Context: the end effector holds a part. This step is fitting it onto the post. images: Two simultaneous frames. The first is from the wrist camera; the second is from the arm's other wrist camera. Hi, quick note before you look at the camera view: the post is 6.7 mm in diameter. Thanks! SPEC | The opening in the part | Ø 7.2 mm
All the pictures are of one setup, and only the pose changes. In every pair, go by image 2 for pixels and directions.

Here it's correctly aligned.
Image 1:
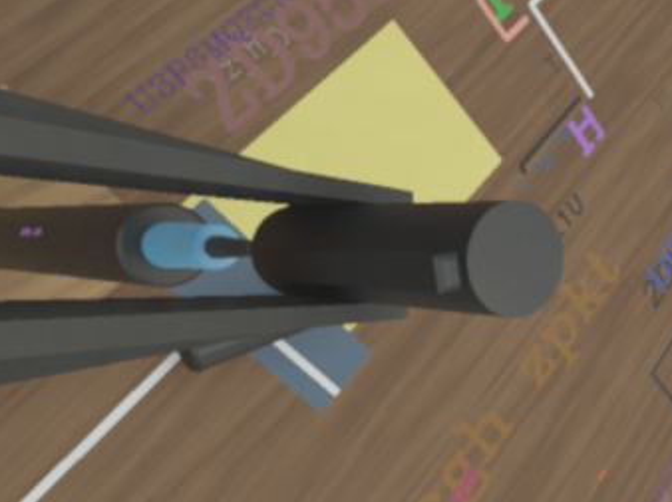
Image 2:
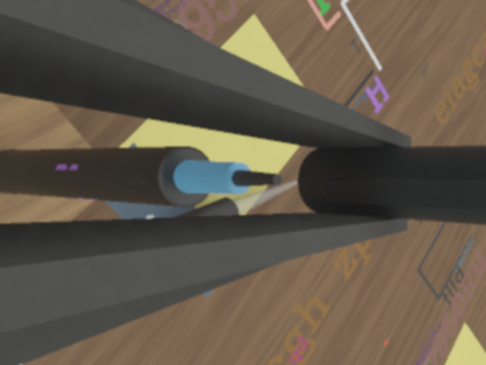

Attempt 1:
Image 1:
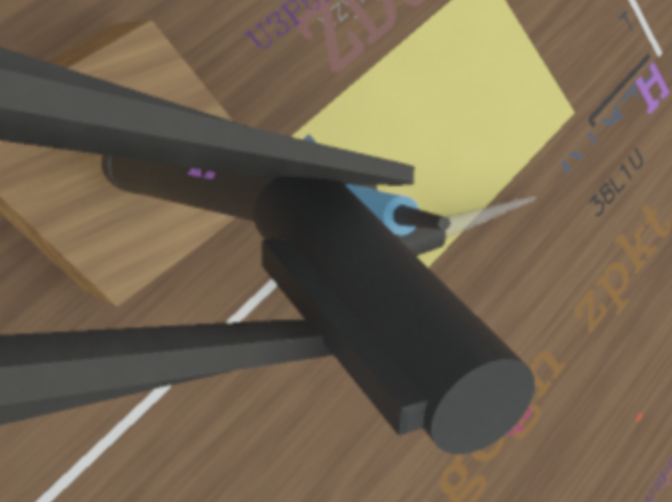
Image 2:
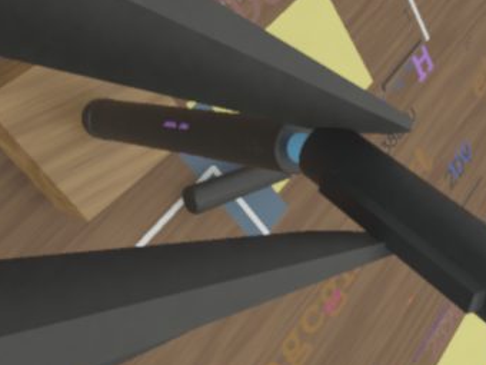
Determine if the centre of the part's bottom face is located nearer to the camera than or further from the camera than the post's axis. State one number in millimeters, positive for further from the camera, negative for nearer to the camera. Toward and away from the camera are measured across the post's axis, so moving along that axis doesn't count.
-23.1
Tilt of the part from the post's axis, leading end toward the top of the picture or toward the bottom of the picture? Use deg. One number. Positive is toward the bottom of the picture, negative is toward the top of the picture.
-22
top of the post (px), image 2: (390, 161)
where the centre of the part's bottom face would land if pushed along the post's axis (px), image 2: (305, 146)

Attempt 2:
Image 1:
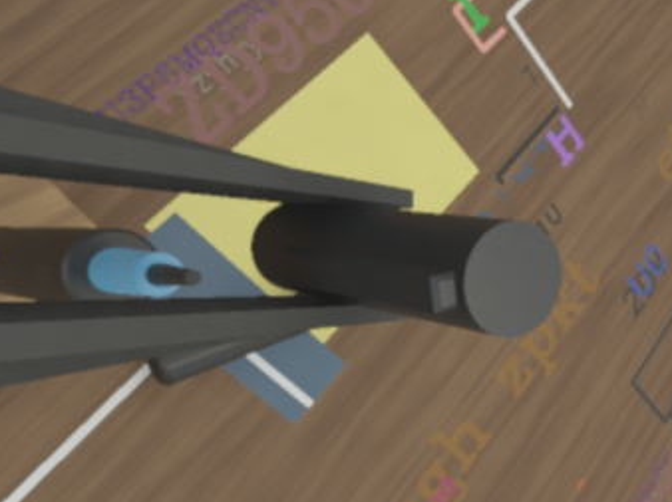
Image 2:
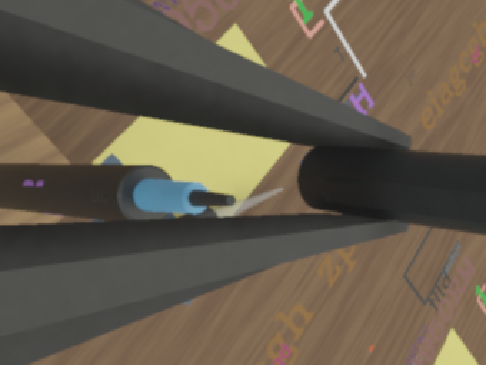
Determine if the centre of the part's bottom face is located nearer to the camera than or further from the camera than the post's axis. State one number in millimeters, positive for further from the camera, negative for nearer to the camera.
4.1
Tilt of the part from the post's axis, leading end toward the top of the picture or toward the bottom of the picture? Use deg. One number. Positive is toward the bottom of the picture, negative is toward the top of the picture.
-3
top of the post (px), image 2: (231, 200)
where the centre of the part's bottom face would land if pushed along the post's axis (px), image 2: (251, 175)

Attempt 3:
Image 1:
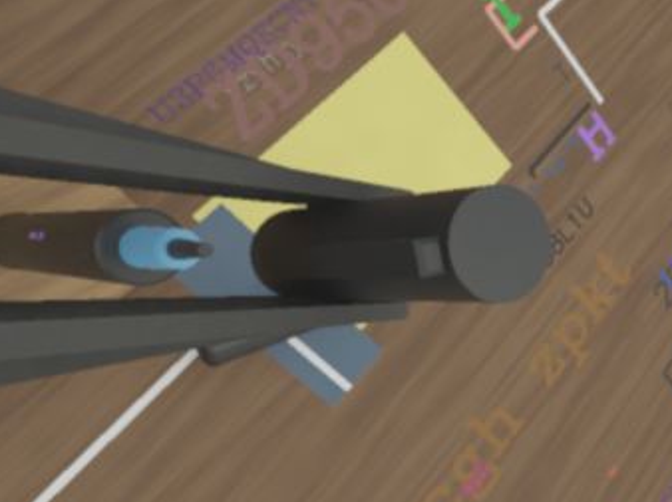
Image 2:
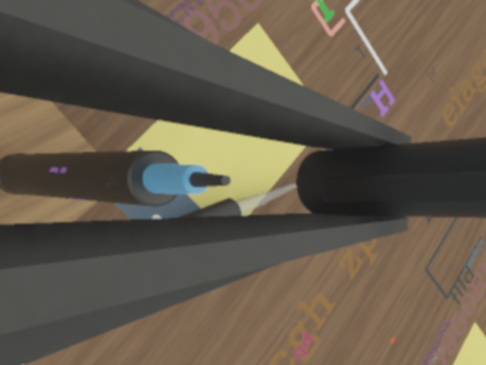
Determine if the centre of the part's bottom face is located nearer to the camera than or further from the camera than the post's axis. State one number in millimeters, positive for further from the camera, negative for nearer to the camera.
1.5
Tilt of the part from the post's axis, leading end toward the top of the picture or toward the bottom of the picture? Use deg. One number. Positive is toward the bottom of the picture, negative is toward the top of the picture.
2
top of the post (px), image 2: (226, 180)
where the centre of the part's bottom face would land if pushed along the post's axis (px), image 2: (233, 180)

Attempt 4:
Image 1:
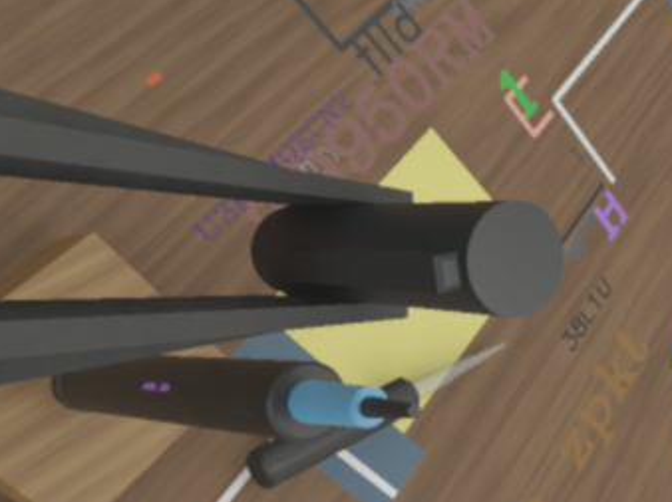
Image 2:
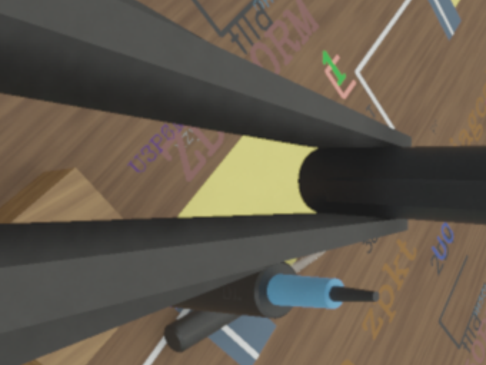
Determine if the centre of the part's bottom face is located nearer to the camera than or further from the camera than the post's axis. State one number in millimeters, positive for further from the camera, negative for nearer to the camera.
-19.6
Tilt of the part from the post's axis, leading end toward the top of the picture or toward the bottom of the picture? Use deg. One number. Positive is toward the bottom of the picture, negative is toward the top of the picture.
-4
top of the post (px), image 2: (376, 296)
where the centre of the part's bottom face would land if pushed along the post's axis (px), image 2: (304, 181)
